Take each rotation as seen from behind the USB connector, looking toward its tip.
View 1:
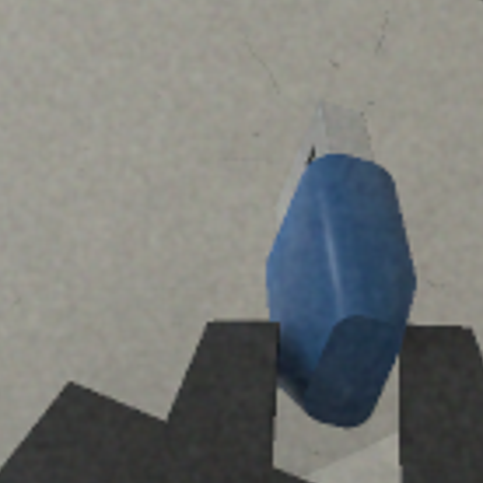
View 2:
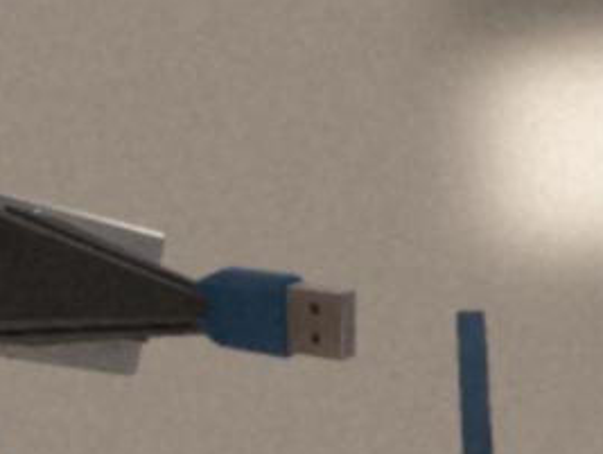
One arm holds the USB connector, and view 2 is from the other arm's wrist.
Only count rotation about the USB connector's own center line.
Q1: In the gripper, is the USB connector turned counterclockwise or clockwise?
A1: Clockwise
